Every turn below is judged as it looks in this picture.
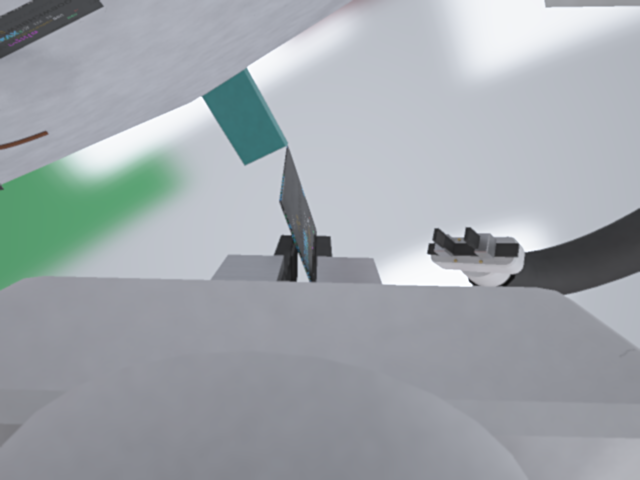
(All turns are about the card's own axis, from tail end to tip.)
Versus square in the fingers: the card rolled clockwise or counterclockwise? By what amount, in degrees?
18° counterclockwise
